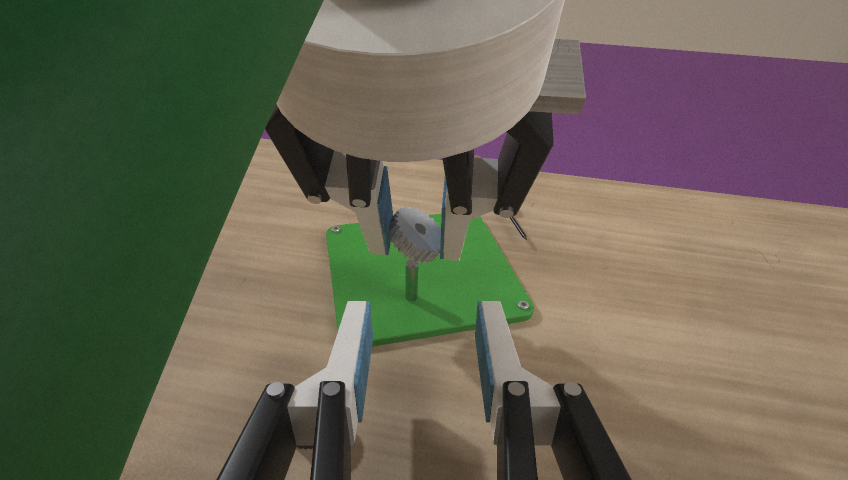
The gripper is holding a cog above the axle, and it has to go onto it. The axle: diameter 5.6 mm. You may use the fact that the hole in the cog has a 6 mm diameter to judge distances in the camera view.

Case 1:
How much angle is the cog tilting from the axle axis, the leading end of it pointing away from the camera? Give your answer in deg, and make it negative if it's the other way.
6
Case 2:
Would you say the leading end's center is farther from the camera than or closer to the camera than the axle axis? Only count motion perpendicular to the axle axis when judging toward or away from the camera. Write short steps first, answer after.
Leading end at (411, 239), axle at (412, 262)
Gap along the axis ≈ 13.4 mm
Pushed straight on, it lands at (411, 264)
Its miss has a component of 2.2 px closer to the camera
Scale that way ≈ 1.48 px/mm
Offset = 2.2 / 1.48 = 1.5 mm
Final answer: Closer
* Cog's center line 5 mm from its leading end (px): (418, 232)
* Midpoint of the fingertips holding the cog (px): (416, 239)
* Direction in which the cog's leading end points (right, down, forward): [-0.54, 0.62, 0.57]
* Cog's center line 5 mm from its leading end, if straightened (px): (412, 230)
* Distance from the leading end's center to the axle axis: 1.5 mm
